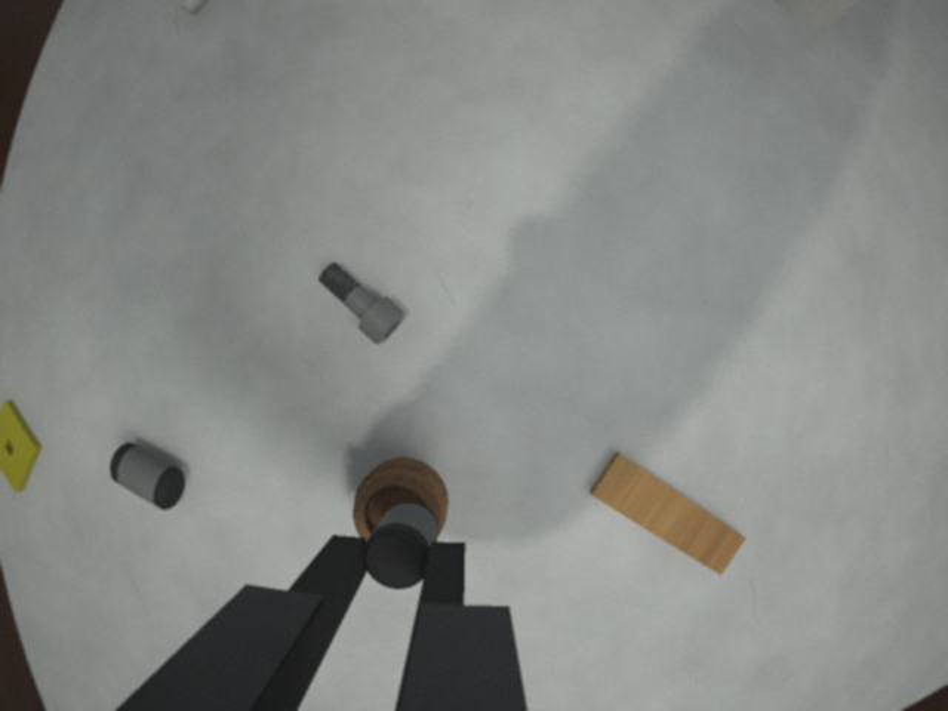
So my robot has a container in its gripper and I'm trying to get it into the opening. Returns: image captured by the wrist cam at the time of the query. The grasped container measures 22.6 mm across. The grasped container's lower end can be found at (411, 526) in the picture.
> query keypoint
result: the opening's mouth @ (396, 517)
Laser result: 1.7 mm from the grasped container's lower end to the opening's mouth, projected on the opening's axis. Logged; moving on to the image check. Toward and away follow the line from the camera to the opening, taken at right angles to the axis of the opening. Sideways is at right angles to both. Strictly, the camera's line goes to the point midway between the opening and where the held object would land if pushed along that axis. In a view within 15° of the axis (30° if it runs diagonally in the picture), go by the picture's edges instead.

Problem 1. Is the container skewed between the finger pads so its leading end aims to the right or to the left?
right

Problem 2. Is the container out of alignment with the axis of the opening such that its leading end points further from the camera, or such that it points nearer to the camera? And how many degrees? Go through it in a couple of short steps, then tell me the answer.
If it were straight, the container would be seen about 20° from end-on
It's seen about 21° from end-on
Its rear end leans 21 - 20 = 1° further from the camera, so its leading end points nearer to the camera
Answer: 1° nearer

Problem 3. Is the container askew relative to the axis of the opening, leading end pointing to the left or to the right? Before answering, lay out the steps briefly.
Leading end at (411, 526)
30 mm back along its center line: (398, 554)
If it were straight, that would be at (401, 553)
The difference has a component of 3.3 px to the left
At about 2.95 px/mm, that's 3.3 / 2.95 = 1.1 mm
Its rear end leans asin(1.1 / 30) = 2° that way, so its leading end points to the right
Answer: right

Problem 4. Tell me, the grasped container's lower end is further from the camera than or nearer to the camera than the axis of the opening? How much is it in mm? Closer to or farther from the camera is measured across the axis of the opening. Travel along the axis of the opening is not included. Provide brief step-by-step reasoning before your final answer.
Leading end at (411, 526), opening at (396, 517)
Gap along the axis ≈ 1.7 mm
Pushed straight in, it lands at (412, 525)
Its miss has a component of 1.2 px further from the camera
Scale that way ≈ 2.31 px/mm
Offset = 1.2 / 2.31 = 0.5 mm
Answer: 0.5 mm further
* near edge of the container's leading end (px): (420, 506)
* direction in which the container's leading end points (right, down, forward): [0.03, 0.01, 1.00]
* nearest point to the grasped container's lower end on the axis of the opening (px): (395, 518)
